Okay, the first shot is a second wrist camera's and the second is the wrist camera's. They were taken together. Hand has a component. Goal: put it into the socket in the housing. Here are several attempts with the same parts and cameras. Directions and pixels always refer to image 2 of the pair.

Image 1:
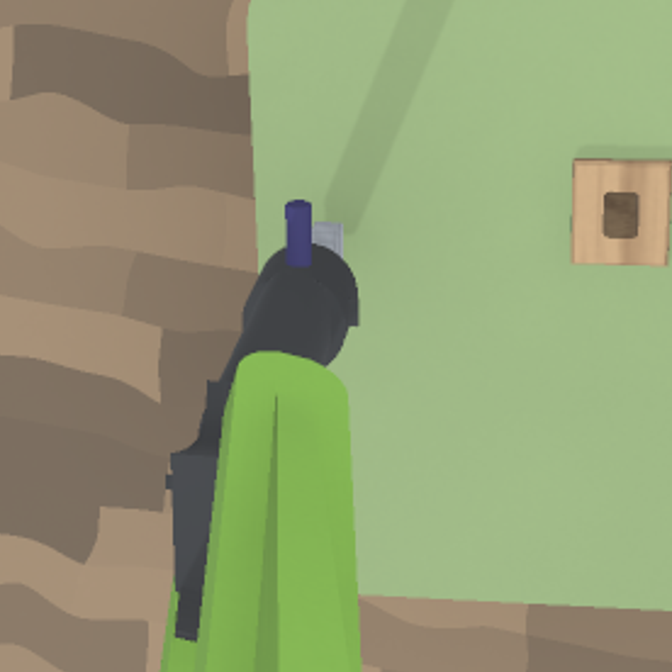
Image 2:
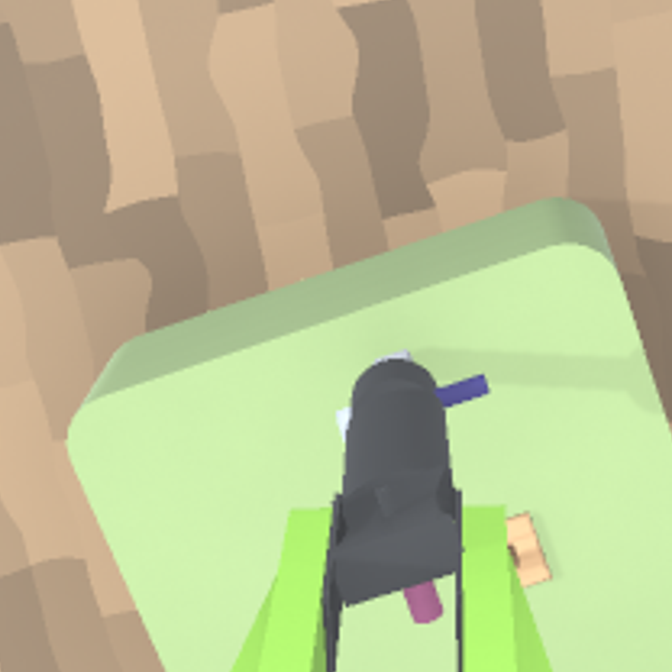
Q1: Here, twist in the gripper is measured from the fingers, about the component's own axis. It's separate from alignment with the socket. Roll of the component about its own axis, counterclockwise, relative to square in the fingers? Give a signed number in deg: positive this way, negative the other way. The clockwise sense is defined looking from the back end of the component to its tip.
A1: 16.7
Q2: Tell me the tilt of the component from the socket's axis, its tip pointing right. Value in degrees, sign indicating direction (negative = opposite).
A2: -2.4
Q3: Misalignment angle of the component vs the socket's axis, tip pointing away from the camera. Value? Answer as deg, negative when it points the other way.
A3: 2.0
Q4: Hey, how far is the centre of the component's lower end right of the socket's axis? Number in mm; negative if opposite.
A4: -15.7
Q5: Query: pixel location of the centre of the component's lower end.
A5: [394, 364]
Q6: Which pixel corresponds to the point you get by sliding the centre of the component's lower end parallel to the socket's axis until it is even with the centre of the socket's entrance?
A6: [394, 364]

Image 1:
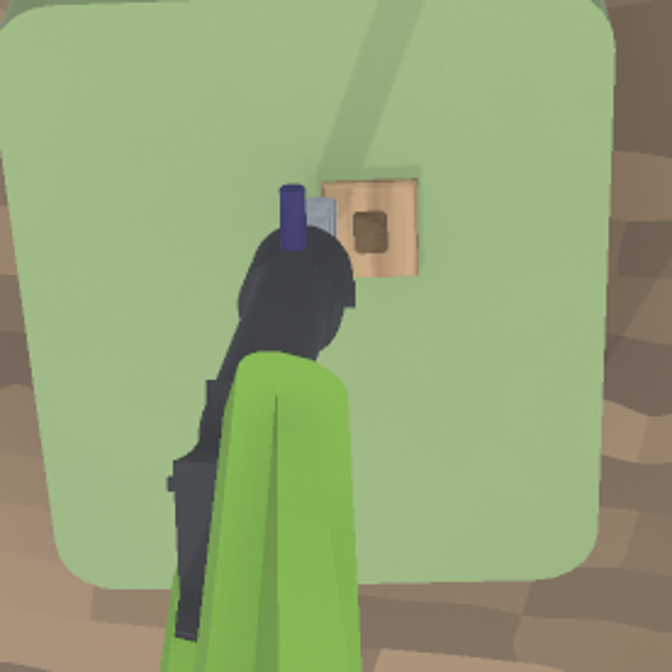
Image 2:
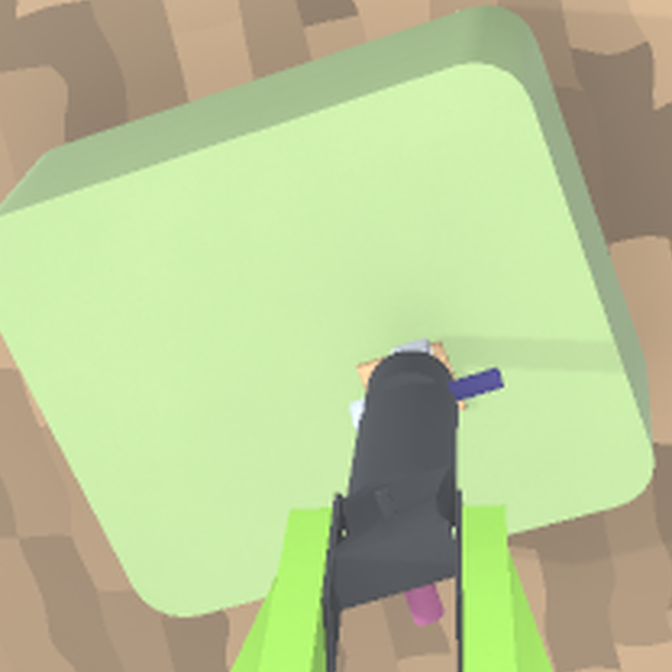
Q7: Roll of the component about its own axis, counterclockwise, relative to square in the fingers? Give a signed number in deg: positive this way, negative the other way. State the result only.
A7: 16.9
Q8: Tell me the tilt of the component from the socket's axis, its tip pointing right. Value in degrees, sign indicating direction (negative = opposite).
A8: -2.0
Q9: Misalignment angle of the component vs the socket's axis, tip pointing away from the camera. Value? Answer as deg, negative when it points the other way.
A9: 9.3
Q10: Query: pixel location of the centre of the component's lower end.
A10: [413, 353]
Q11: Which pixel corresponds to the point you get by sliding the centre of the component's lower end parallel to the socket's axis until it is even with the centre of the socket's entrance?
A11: [414, 351]

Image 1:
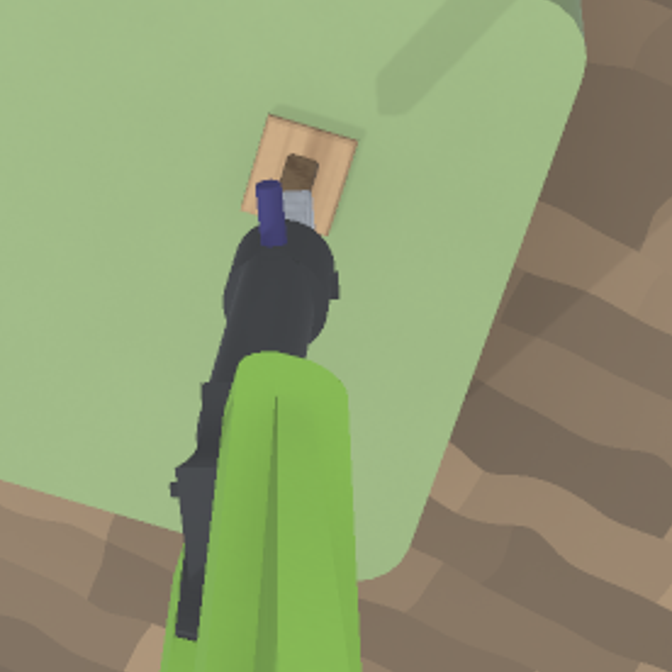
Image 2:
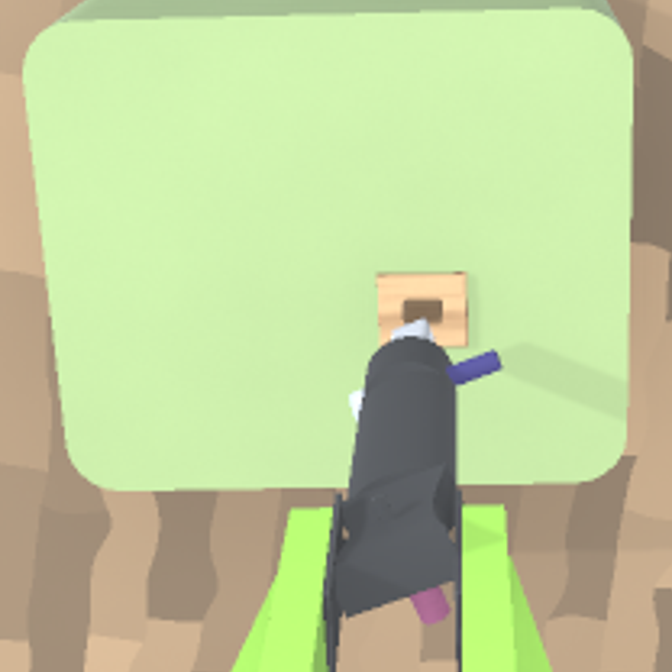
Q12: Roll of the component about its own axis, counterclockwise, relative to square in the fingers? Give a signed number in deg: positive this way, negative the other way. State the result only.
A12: 20.7
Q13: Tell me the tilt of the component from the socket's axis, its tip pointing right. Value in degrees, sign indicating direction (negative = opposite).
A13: 0.0
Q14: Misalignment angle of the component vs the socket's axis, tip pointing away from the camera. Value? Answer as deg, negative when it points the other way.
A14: 0.0
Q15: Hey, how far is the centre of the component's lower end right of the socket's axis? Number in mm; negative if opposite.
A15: -1.2
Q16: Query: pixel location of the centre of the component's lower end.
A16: [413, 334]
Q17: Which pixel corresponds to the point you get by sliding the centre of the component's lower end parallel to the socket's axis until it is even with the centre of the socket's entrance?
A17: [414, 319]

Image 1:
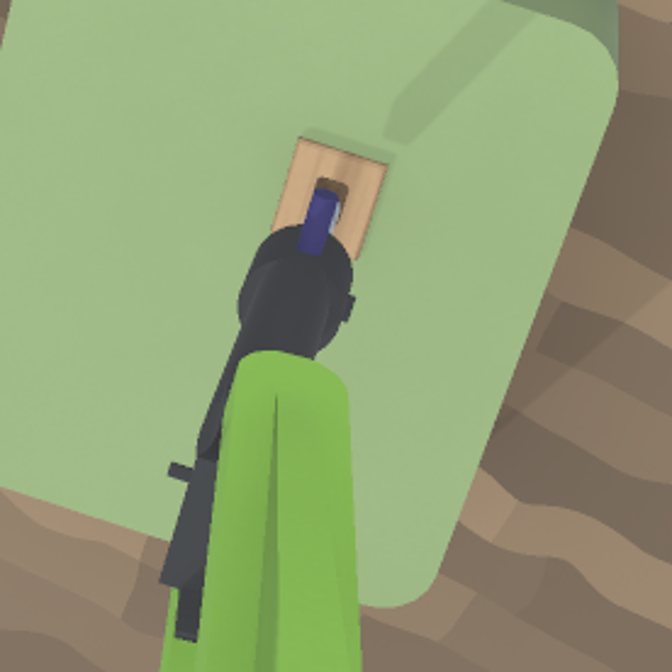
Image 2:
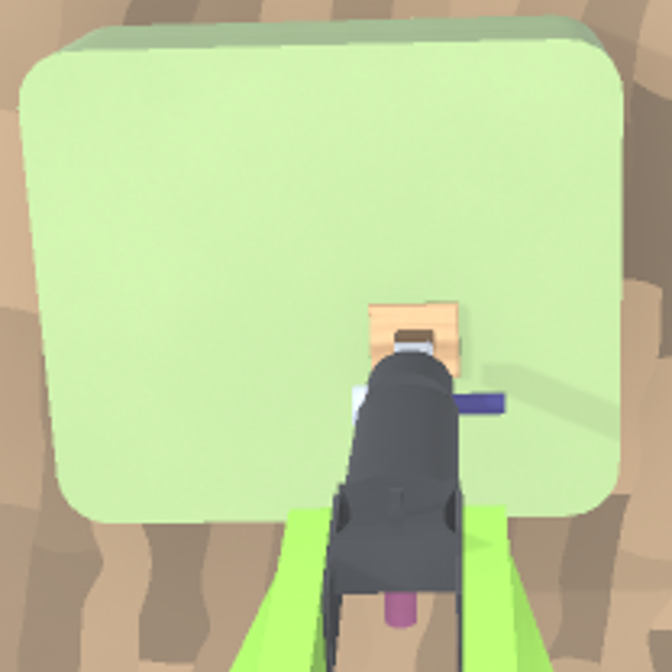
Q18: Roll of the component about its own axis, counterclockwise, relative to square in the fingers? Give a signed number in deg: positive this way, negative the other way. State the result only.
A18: 0.0
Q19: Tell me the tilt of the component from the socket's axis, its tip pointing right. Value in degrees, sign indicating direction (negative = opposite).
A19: 0.0
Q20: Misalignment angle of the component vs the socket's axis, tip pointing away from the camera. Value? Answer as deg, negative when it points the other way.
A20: 0.0
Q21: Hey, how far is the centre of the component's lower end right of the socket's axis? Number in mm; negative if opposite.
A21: 0.0
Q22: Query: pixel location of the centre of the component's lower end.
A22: [413, 353]
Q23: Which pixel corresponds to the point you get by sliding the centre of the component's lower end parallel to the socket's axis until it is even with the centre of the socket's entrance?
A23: [414, 342]
